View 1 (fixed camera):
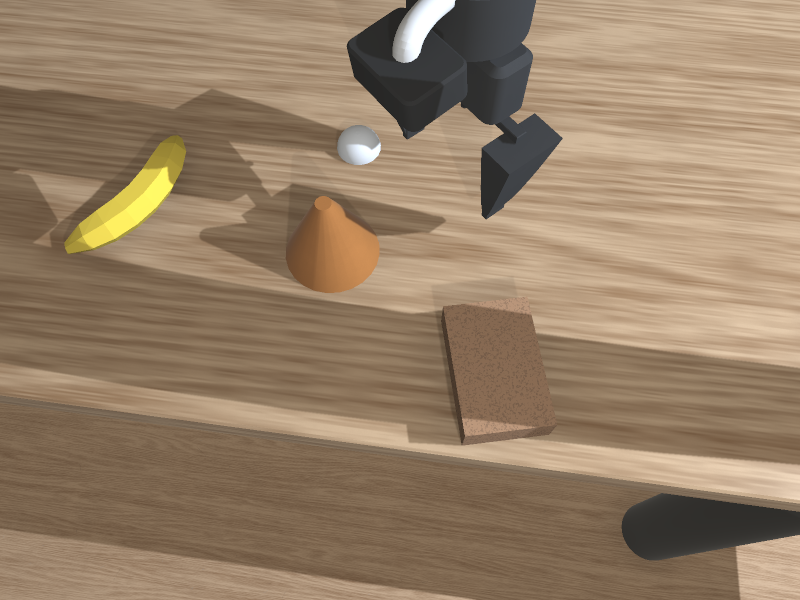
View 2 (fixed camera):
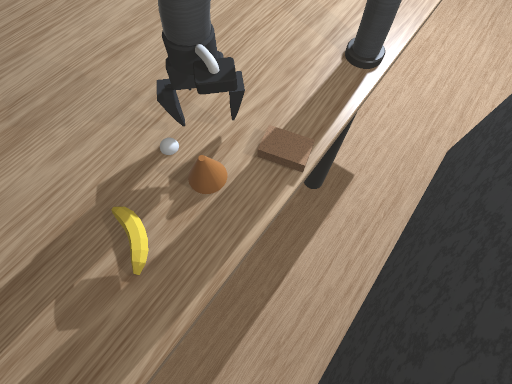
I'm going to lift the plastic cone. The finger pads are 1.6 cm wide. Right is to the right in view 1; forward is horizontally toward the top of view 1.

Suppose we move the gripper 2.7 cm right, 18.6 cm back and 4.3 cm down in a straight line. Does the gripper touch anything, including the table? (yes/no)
yes
